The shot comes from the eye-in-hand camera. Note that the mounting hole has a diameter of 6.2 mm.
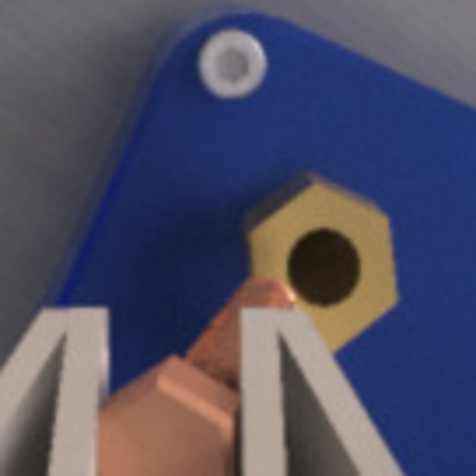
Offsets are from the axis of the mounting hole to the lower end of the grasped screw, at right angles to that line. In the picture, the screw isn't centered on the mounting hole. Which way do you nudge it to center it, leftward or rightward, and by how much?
Rightward, 6 mm
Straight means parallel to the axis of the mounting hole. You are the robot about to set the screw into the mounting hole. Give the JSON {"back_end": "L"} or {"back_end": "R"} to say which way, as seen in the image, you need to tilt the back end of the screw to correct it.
{"back_end": "R"}
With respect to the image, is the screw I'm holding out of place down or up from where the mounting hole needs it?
down
